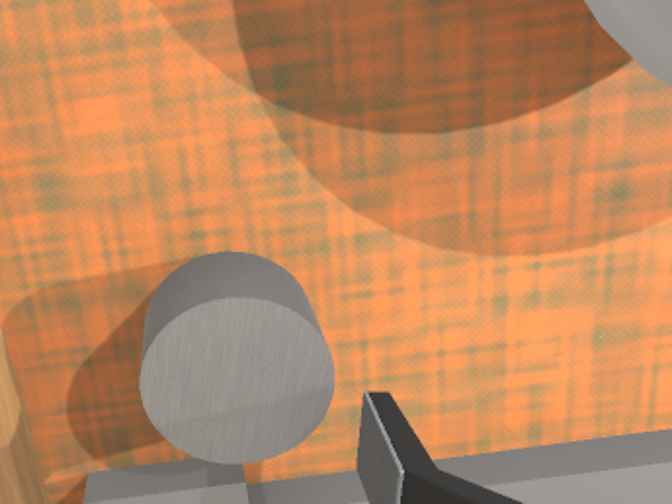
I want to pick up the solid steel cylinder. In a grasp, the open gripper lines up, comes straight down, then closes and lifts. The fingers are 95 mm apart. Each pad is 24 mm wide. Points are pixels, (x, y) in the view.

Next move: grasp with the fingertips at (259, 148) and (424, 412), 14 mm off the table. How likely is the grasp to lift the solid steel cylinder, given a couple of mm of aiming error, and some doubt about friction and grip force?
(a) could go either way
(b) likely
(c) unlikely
c
